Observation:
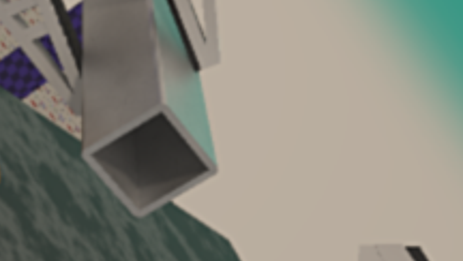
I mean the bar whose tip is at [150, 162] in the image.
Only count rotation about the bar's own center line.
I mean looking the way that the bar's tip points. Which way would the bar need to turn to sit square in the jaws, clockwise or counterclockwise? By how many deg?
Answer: Counterclockwise, 12.4°
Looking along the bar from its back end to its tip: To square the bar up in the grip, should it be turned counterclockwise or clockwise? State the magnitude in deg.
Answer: Counterclockwise, 12.4°
